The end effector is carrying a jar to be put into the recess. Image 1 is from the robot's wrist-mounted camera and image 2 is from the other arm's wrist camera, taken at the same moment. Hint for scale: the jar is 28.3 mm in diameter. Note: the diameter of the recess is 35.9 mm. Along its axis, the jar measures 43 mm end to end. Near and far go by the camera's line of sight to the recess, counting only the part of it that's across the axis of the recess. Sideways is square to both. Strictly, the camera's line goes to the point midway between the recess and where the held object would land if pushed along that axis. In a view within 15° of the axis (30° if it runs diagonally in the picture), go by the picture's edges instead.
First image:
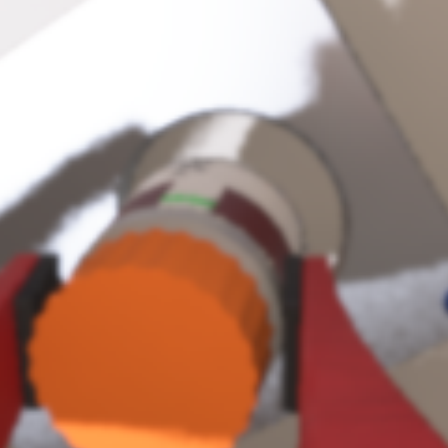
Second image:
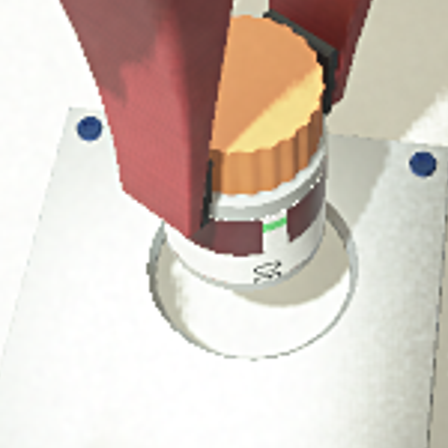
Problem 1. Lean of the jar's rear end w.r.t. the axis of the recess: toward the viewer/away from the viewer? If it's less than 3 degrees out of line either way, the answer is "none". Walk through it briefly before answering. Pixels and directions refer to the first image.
If it were straight, the jar would be seen about 24° from end-on
It's seen about 24° from end-on
Its rear end leans 24 - 24 = 0°
=> none
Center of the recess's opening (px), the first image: (230, 224)
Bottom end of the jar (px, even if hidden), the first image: (216, 243)
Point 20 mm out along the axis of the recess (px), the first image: (205, 270)
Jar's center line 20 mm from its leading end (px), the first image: (186, 295)
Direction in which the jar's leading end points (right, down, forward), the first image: [0.16, -0.36, 0.92]
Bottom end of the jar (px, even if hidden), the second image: (245, 226)
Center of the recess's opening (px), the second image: (252, 264)
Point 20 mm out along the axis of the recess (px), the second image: (249, 205)
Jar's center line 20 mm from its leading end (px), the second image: (241, 163)
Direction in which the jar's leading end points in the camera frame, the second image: [0.03, 0.61, 0.79]
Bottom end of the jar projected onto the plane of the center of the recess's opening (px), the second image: (247, 260)
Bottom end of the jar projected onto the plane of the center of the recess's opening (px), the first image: (230, 217)
